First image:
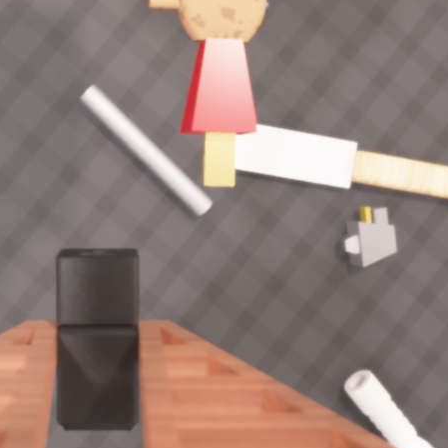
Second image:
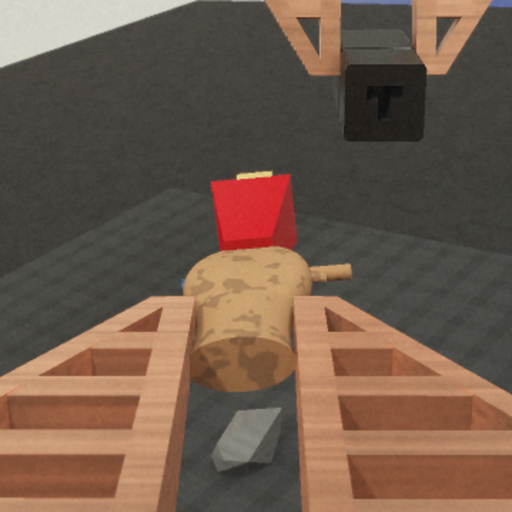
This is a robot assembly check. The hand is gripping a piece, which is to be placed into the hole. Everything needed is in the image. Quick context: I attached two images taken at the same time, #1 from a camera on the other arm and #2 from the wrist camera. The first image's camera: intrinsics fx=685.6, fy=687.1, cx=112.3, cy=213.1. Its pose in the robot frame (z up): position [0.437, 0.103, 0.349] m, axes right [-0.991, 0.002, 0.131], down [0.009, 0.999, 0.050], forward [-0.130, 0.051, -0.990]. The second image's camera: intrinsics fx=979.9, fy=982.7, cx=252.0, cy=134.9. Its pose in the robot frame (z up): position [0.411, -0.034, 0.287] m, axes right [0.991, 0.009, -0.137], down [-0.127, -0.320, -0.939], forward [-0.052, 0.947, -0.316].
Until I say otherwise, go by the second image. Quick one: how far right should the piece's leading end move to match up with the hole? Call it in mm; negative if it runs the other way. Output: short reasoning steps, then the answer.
Leading end at (256, 188), hole at (384, 103)
Gap along the axis ≈ 10.7 mm
Pushed straight in, it lands at (257, 164)
Its miss has a component of 136.4 px left
Scale that way ≈ 6.23 px/mm
Offset = 136.4 / 6.23 = 21.9 mm
Answer: 21.9
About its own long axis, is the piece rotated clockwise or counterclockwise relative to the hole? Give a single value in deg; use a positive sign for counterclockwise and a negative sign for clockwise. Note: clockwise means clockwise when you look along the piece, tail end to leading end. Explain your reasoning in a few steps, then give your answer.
Across its leading end, its midline runs from (239, 189) to (273, 186)
Matched to the hole, that would run from (239, 188) to (273, 188)
So it's rolled about 6° counterclockwise
Answer: 6
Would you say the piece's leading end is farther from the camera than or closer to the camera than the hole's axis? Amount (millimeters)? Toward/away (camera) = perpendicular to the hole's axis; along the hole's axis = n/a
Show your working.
The second image: leading end at (256, 188), hole at (384, 103)
The first image: leading end at (215, 185), hole at (98, 252)
Let g be the gap along the axis, d the offset away from the second image's camera, and s the offset to the right in the second image
s ≈ -21.9 mm
In the second image it looks 4.5 mm out along the axis: 0.31 g + 0.93 d + 0.22 s = 4.5
In the first image it looks 11.7 mm out along the axis: 0.99 g + 0.11 d - 0.02 s = 11.7
Solving: g = 10.7 mm, d = 6.5 mm
Answer: 6.5 mm farther
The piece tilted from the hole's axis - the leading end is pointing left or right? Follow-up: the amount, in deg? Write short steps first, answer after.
Leading end at (256, 188)
50 mm back along its center line: (240, 363)
If it were straight, that would be at (253, 364)
The difference has a component of 11.8 px left
At about 9.59 px/mm, that's 11.8 / 9.59 = 1.2 mm
Its tail end leans asin(1.2 / 50) = 1° that way, so its leading end points right
Answer: 1° right
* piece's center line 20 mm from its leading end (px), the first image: (219, 70)
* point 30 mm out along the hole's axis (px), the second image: (411, 168)
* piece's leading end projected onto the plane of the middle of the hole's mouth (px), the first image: (214, 246)
